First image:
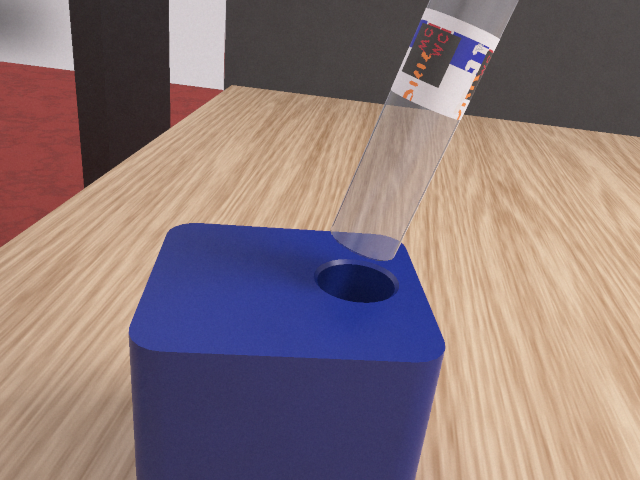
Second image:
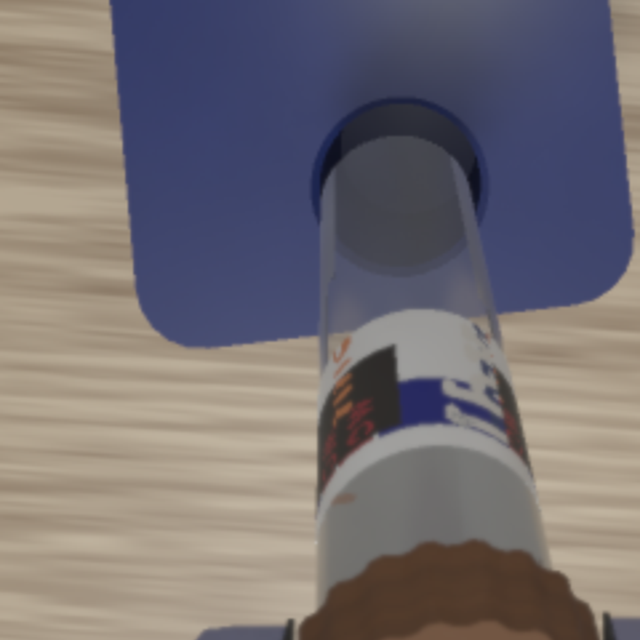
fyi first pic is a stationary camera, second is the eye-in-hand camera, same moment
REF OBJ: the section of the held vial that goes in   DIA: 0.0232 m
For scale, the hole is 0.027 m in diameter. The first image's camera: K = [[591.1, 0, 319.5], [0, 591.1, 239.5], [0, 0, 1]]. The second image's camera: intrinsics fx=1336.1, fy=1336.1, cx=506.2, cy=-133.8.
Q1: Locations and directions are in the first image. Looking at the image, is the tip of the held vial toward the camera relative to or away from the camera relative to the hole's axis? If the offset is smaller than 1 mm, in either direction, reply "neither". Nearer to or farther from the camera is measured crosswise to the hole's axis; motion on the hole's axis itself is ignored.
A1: neither

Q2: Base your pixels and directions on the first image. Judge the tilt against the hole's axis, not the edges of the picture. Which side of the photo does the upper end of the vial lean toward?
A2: The right.

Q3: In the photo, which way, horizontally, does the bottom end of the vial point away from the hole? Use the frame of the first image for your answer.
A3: Left

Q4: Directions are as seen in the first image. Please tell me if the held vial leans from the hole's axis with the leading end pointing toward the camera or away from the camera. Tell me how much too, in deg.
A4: Toward, 7°

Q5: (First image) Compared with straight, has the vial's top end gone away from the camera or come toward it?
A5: Away
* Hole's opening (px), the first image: (356, 279)
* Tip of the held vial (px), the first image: (361, 244)
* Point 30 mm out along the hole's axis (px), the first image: (367, 199)
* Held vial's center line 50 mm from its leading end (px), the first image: (425, 104)
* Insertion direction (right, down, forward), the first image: [-0.10, 0.89, 0.44]
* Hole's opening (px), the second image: (400, 186)
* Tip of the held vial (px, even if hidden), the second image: (395, 201)
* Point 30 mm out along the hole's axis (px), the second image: (392, 225)
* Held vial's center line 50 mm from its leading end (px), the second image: (415, 397)
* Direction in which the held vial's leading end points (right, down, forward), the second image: [-0.13, -0.23, 0.97]
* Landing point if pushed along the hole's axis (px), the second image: (399, 185)
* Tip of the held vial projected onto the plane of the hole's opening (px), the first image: (356, 279)
